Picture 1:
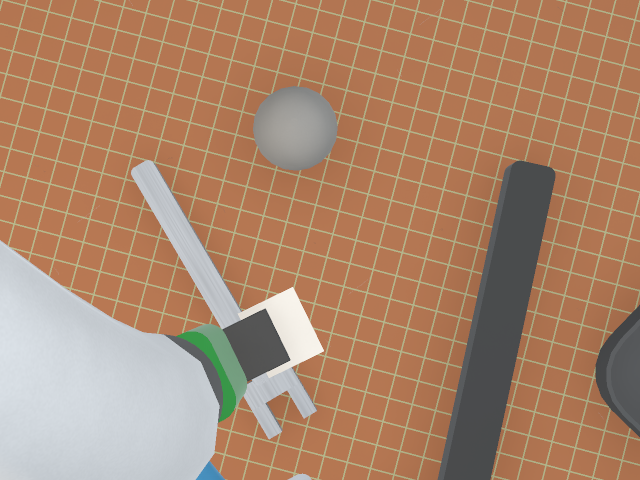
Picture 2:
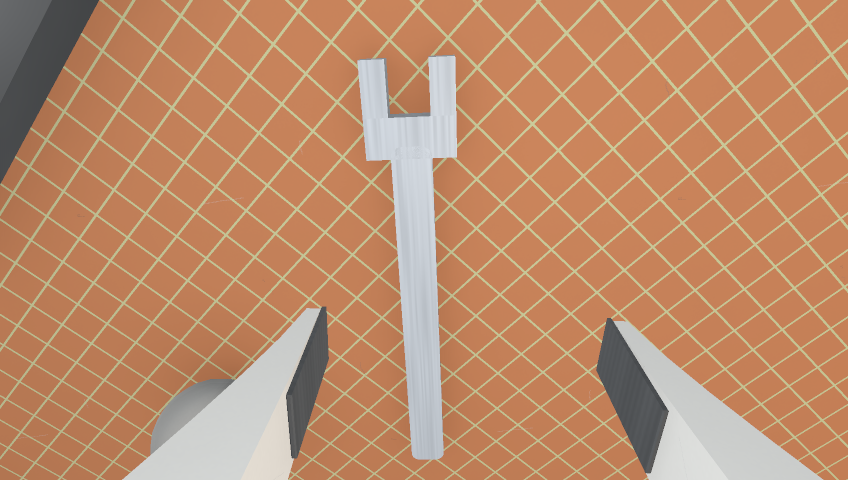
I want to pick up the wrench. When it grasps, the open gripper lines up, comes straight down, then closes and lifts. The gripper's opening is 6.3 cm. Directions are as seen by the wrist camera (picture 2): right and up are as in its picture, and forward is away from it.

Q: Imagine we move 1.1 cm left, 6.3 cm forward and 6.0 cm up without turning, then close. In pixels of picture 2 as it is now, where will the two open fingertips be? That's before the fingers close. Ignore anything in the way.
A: [331, 133] and [507, 140]

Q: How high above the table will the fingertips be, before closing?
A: 0.4 cm

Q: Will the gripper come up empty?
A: No
